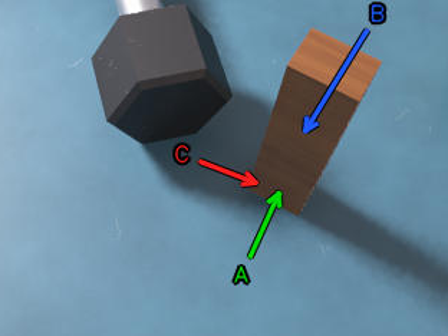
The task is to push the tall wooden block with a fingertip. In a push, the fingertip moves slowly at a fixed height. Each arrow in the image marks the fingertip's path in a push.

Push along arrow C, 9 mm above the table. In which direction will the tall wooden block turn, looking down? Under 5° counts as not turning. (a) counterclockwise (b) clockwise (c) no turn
a
